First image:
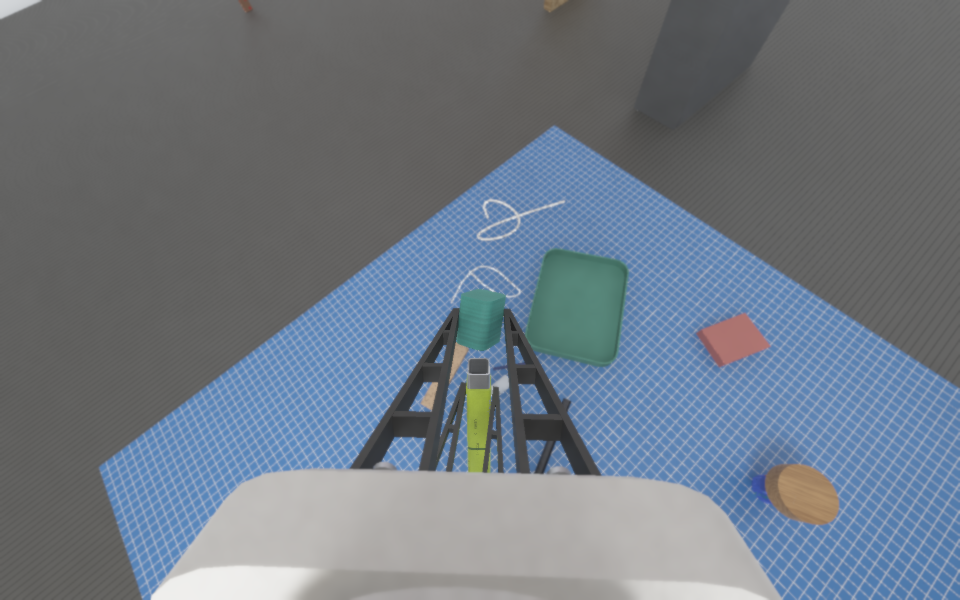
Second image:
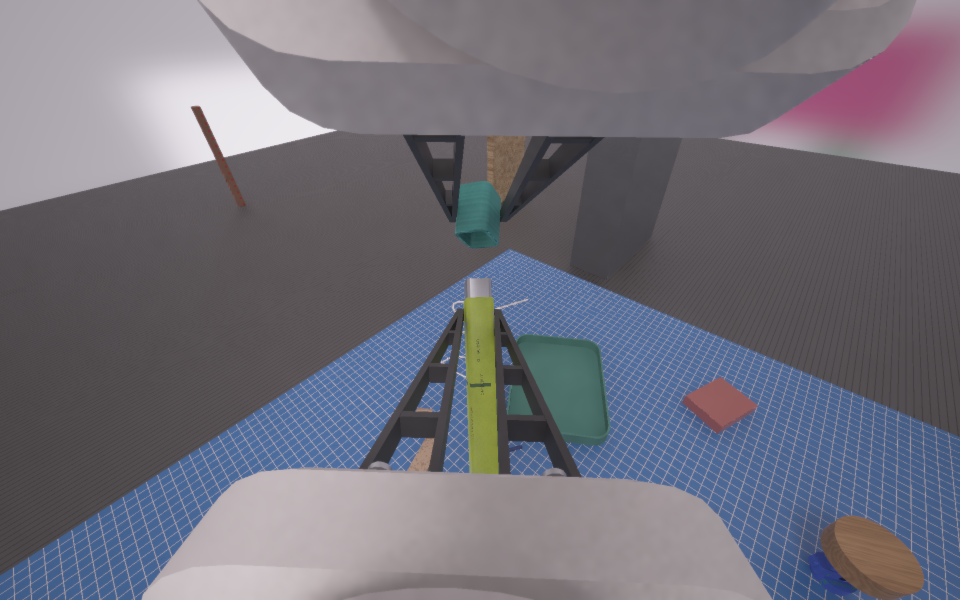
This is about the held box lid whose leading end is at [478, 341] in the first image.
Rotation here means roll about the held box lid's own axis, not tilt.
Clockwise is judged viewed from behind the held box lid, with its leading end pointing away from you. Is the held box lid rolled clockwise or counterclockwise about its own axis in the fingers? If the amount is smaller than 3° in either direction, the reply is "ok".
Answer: Clockwise

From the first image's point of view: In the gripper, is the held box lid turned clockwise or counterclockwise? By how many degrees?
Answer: Clockwise, 27°

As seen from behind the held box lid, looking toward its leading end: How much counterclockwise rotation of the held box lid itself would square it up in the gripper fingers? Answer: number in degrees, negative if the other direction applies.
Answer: +27

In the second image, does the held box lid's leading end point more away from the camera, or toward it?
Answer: Toward
